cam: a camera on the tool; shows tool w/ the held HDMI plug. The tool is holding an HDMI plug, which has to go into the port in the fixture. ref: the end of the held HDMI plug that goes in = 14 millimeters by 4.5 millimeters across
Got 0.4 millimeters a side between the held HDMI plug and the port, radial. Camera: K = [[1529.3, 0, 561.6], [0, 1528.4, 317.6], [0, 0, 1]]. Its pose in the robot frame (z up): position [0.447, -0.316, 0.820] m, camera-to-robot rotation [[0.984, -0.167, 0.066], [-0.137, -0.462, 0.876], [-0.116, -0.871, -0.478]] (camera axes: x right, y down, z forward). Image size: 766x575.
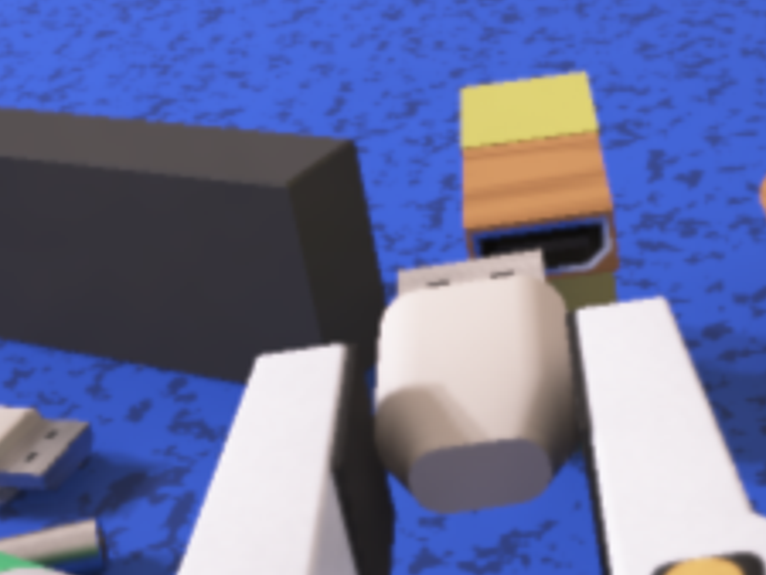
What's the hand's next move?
Shift the HDMI plug 7.7 mm to the right and 11.1 mm away from the viewer. Then guide it straight in.
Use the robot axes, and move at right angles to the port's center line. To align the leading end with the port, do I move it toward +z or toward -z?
-z
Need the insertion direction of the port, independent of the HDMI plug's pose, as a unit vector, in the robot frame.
[0.08, 1.00, 0.00]
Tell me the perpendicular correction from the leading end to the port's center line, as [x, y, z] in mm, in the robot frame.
[6.9, -0.5, -11.6]
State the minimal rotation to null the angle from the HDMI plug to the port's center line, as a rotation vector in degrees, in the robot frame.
[-2, 0, 0]
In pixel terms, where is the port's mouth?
[542, 249]
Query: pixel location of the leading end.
[473, 279]
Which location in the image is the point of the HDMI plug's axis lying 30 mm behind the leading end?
[479, 456]
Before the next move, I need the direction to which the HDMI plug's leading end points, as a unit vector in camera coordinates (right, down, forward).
[-0.07, -0.50, 0.86]
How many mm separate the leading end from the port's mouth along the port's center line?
28.5 mm
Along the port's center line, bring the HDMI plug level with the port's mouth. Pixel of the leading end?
[471, 167]
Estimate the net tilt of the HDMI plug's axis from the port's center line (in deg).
2°
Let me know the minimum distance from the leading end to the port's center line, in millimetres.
13.5 mm
